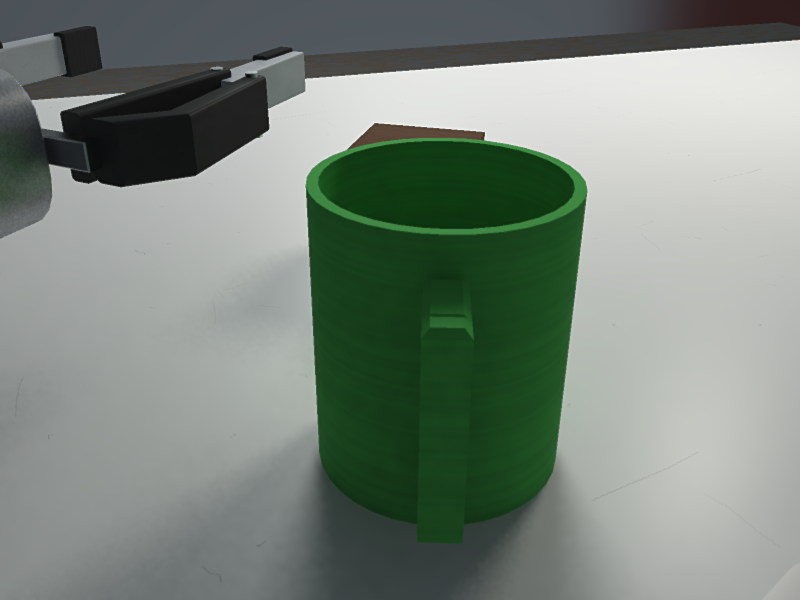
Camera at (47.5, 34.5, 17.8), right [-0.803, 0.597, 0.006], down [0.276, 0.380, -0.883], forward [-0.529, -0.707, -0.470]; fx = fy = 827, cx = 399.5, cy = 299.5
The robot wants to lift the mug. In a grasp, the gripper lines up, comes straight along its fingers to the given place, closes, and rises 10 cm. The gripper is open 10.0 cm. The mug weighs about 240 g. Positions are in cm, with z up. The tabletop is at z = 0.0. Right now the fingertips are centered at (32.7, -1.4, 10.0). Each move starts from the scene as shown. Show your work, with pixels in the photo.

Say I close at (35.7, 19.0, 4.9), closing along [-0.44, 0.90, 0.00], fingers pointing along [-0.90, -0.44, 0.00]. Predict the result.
Open fingertips: (259, 337) and (578, 429)
Their height above the table: 4.9 cm
Way in: clear.
The fingers overlap it by 2.8 cm from their tips.
Width at the pads: 4.7 cm
Once gripped, the pads press on it head-on.
Weight: about 240 g
Center of mass: (440, 350)
The pads can hold that.
Answer: It's held firmly, and lifts cleanly.

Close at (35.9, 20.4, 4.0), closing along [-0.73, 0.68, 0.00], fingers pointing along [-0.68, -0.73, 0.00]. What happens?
Open fingertips: (252, 417) and (616, 444)
Their height above the table: 4.0 cm
Way in: clear.
The fingers overlap it by 2.2 cm from their tips.
Width at the pads: 1.1 cm
Once gripped, the pads press on it head-on.
Weight: about 240 g
Center of mass: (440, 350)
The pads can hold that.
Answer: It's held firmly, and lifts cleanly.
